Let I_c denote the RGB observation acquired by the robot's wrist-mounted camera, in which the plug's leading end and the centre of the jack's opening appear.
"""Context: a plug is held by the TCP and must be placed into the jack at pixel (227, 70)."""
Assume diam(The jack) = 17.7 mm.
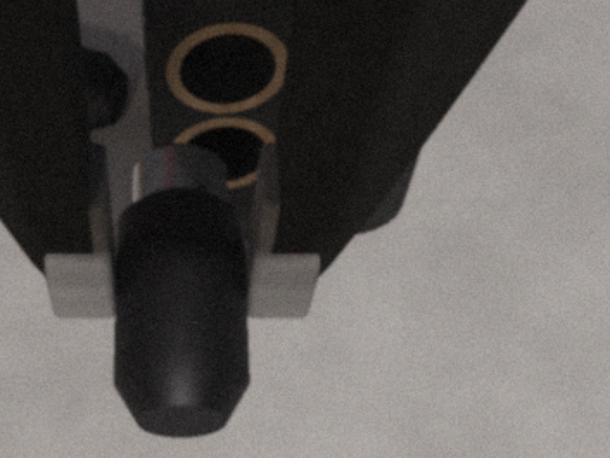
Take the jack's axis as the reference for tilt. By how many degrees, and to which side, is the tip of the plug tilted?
3° to the right

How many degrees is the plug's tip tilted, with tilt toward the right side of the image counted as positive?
3°

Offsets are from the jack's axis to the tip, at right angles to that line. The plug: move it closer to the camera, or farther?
Closer

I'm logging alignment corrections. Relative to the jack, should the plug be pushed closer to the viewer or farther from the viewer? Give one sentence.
It should be pushed closer to the viewer.

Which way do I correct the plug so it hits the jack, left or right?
right

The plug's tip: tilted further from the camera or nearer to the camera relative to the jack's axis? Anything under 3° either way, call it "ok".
ok

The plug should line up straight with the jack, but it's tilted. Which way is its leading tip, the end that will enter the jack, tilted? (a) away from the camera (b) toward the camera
b

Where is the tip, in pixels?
(180, 163)

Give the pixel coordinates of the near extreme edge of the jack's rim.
(226, 33)

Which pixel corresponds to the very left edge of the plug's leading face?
(147, 164)

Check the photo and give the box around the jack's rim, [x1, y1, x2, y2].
[179, 33, 276, 104]

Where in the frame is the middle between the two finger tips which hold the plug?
(180, 290)

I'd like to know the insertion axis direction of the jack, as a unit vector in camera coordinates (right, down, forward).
[-0.04, -0.89, 0.46]

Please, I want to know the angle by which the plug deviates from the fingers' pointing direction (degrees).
90°

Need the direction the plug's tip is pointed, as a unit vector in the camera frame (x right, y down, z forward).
[0.00, -0.91, 0.42]

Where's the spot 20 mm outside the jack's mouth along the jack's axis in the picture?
(235, 157)

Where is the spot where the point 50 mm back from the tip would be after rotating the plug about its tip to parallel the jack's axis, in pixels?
(194, 409)

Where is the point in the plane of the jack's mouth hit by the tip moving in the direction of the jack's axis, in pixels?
(177, 109)

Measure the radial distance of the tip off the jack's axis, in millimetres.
13.5 mm
